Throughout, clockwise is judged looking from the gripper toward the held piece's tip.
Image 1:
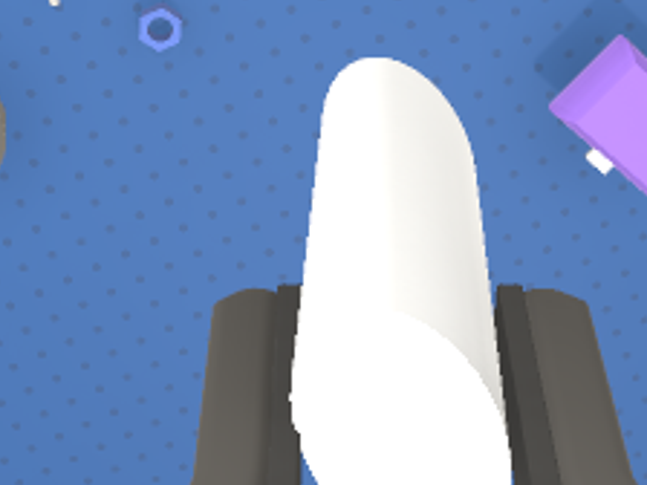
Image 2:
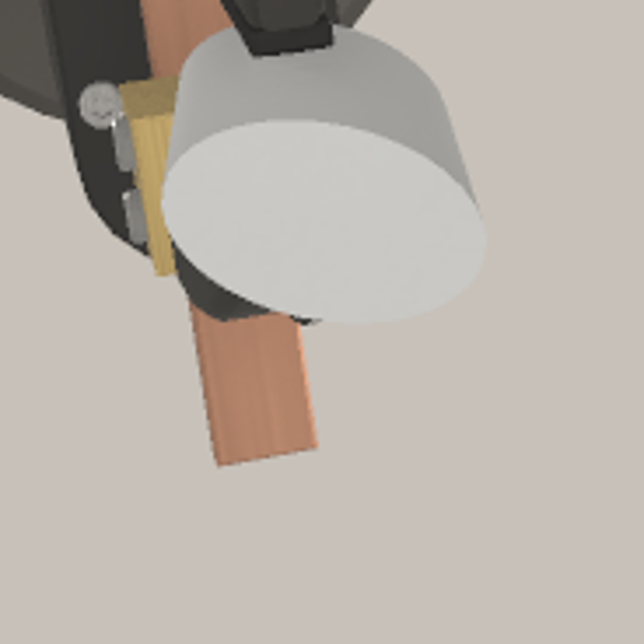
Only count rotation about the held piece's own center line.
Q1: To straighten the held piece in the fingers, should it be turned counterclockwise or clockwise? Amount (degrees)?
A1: 20° clockwise
